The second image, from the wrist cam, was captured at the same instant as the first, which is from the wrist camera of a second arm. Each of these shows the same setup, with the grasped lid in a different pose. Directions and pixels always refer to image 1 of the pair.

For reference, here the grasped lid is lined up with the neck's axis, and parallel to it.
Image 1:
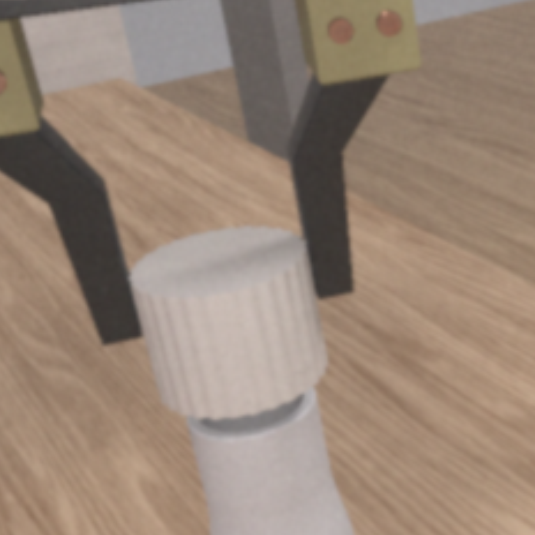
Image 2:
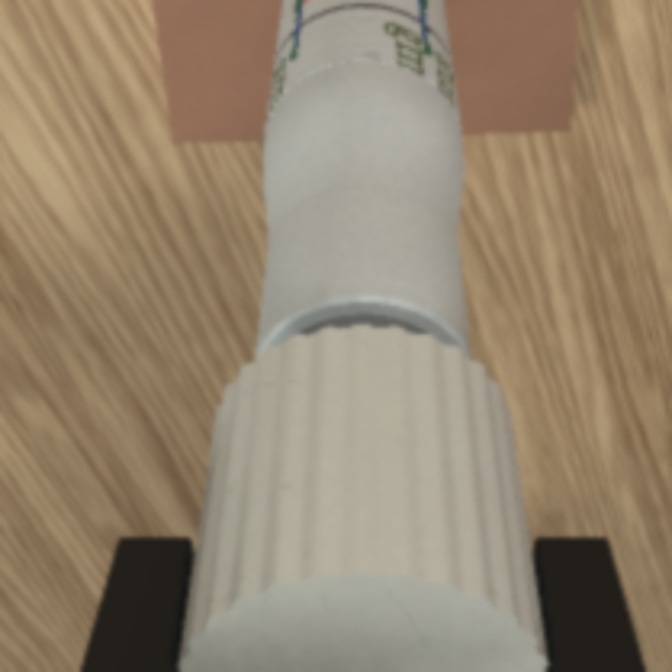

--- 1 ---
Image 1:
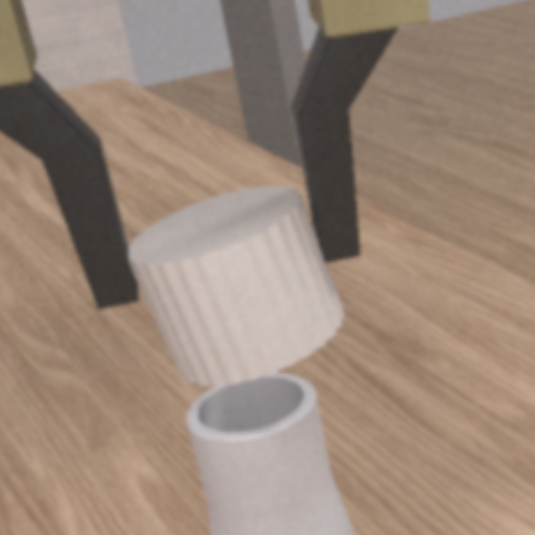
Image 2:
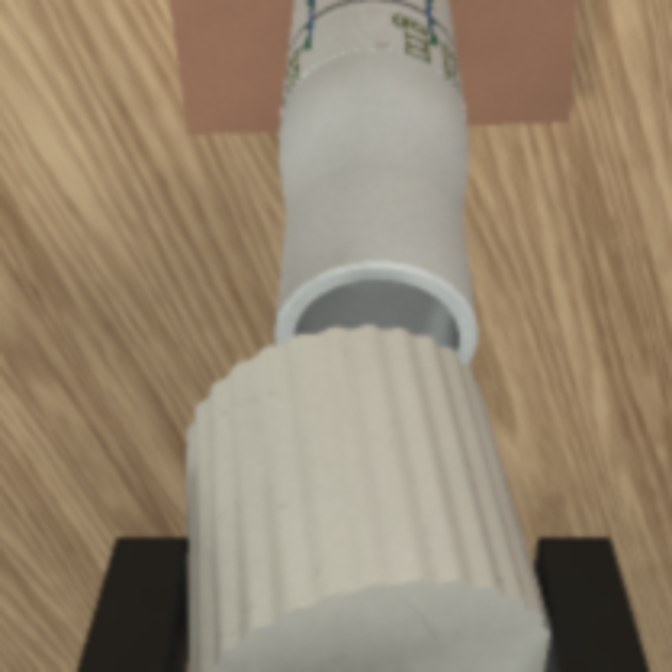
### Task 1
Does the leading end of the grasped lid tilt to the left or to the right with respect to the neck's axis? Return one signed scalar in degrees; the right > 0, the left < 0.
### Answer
9

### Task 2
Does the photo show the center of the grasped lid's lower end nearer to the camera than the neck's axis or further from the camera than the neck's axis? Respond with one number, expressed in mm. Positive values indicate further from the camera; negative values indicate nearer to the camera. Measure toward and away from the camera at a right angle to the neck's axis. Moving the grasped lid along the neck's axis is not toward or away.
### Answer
-4.1

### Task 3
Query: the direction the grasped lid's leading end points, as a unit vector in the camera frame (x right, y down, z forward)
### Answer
[0.24, 0.87, 0.44]

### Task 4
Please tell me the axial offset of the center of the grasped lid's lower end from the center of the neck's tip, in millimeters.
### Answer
14.6
